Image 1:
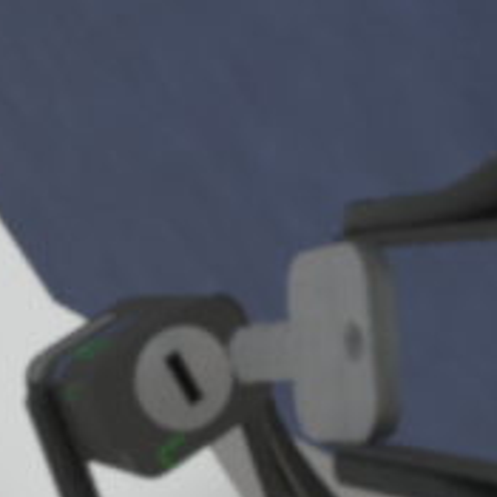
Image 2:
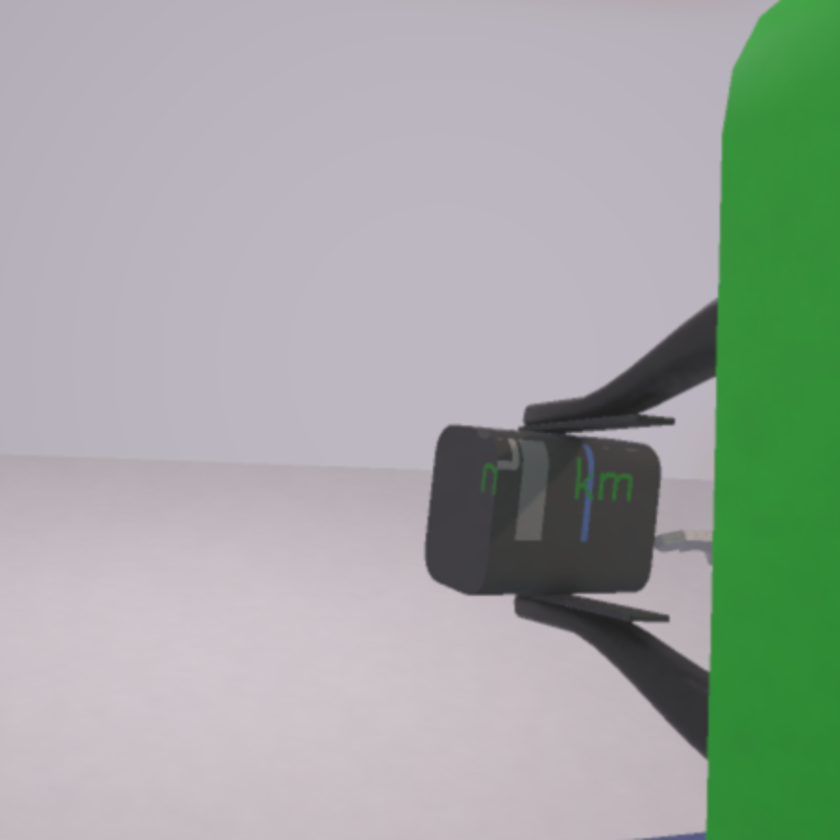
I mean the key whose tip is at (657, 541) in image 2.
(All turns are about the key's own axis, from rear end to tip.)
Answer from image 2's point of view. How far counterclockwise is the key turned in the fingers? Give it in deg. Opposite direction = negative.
-6

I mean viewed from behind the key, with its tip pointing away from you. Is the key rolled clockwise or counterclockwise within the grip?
Counterclockwise

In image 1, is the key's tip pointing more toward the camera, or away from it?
Away

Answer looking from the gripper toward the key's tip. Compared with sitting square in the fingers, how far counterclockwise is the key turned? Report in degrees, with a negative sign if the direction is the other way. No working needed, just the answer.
6
